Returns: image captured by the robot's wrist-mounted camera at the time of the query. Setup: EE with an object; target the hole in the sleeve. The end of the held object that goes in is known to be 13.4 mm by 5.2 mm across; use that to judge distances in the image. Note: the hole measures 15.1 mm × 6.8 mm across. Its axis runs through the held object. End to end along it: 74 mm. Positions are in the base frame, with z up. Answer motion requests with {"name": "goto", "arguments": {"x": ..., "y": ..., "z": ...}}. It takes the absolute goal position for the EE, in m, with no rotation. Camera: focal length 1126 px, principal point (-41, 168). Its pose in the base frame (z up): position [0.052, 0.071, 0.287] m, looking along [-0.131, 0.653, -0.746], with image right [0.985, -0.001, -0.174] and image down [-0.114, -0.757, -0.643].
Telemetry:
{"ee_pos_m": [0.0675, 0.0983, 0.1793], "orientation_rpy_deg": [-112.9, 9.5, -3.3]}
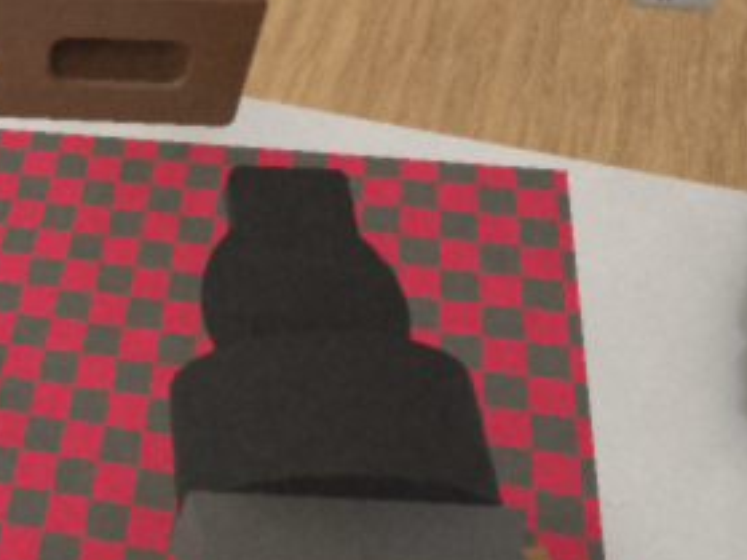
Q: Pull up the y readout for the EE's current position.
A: 0.0983 m
